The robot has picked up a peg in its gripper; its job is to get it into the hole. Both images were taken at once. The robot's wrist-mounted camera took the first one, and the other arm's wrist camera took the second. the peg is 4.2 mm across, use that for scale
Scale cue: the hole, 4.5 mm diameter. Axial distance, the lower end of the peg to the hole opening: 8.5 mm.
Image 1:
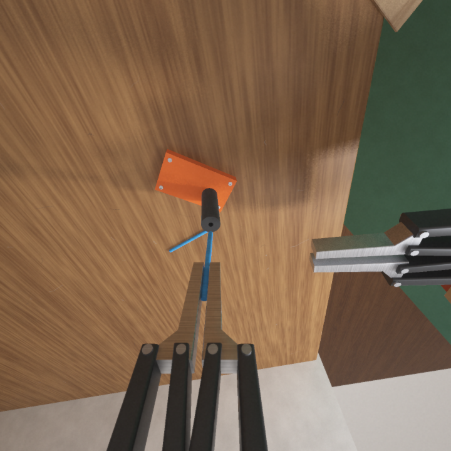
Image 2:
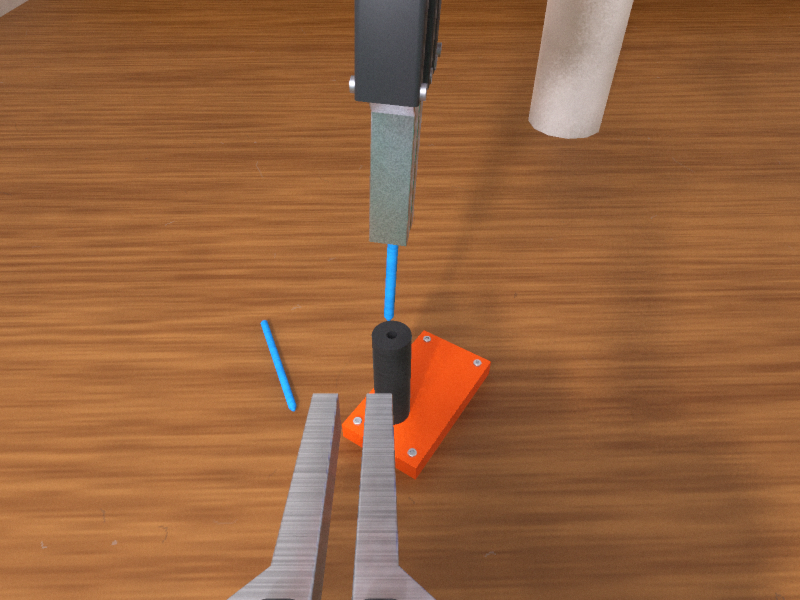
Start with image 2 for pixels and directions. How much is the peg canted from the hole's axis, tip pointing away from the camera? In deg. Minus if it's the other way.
-4.2
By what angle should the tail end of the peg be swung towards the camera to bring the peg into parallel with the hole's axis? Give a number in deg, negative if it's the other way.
4.2
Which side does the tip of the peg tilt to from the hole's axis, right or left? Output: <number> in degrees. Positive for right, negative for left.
-3.2
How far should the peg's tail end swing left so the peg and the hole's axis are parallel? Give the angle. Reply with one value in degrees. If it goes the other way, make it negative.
3.2
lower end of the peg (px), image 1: [210, 231]
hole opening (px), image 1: [210, 224]
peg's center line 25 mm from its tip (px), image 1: [208, 250]
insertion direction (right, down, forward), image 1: [-0.08, -0.59, 0.80]
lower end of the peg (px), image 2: [388, 320]
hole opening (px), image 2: [391, 334]
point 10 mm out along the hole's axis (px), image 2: [391, 318]
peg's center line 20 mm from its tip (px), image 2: [390, 282]
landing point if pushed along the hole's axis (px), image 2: [388, 334]
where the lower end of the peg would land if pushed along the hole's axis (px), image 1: [210, 225]
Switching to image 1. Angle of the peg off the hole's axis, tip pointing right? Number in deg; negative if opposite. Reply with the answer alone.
4.7
